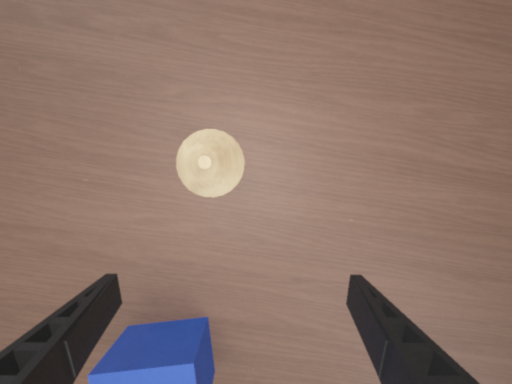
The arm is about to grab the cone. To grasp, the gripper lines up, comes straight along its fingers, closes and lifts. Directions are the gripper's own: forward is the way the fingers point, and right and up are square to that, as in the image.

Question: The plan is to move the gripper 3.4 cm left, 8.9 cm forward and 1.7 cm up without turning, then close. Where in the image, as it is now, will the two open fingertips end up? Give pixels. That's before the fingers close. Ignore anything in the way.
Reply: [124, 181] and [258, 182]

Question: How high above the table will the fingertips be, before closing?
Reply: 2.8 cm

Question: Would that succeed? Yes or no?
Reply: No

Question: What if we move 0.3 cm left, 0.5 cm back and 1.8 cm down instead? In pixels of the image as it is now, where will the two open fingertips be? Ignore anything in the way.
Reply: [114, 334] and [339, 335]

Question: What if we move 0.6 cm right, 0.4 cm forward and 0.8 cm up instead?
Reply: [137, 266] and [363, 267]

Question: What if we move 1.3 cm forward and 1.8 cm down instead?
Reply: [138, 303] and [334, 303]

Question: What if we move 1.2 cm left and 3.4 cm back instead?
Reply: [22, 366] and [342, 366]

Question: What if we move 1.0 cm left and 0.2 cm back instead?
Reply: [92, 292] and [324, 293]

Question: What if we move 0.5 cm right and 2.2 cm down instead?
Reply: [139, 332] and [353, 332]
